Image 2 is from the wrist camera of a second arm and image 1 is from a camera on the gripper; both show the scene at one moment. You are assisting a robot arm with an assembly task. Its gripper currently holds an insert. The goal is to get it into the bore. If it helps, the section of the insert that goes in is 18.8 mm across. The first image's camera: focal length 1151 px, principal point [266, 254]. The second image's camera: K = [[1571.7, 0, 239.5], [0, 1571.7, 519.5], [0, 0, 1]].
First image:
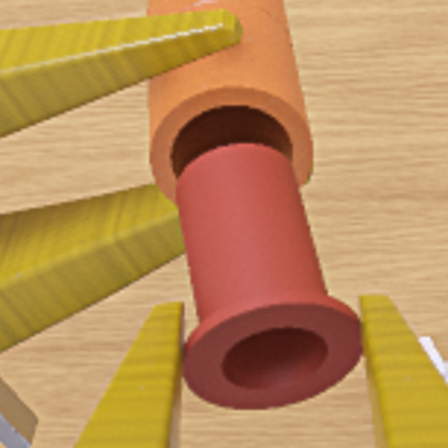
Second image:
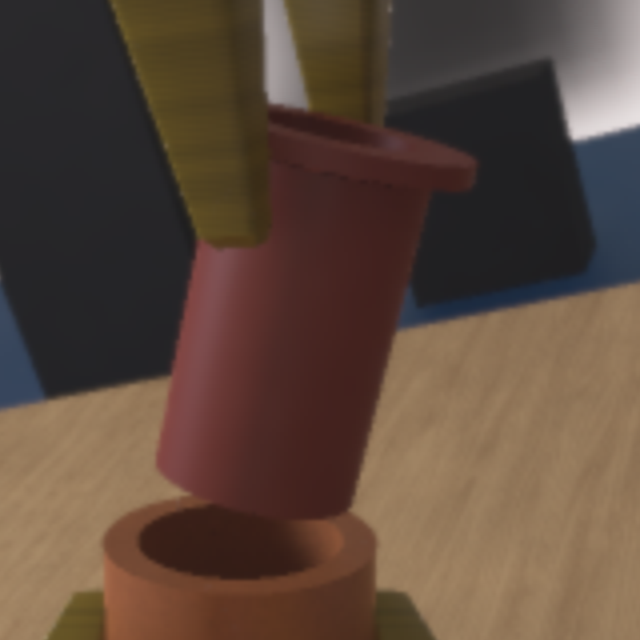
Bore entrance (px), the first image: [232, 157]
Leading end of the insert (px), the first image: [235, 187]
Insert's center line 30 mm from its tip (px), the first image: [271, 345]
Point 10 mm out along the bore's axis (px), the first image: [236, 195]
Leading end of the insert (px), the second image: [254, 479]
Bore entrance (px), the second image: [240, 538]
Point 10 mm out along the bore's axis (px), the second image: [240, 438]
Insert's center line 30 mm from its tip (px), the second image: [327, 158]
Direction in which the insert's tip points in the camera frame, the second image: [-0.21, 0.92, 0.34]
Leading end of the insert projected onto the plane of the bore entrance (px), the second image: [254, 540]
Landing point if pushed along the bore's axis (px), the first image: [233, 164]
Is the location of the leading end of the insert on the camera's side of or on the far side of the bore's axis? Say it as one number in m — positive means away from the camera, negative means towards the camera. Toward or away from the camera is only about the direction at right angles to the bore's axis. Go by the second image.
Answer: 0.000
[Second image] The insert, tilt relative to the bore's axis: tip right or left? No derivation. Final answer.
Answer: Left
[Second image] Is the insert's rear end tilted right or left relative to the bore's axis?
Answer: Right
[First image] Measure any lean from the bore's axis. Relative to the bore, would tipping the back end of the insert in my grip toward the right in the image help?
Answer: No
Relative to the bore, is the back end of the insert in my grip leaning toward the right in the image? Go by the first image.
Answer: Yes
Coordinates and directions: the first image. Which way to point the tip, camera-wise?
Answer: Away from the camera.
